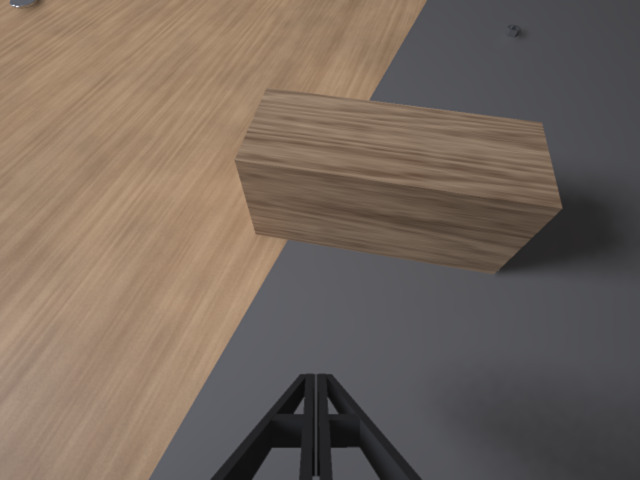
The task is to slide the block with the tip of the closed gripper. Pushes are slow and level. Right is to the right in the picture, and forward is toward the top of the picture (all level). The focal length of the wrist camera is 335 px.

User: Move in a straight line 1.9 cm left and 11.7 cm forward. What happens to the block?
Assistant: It slides, and turns clockwise by about 30° (seen from above).
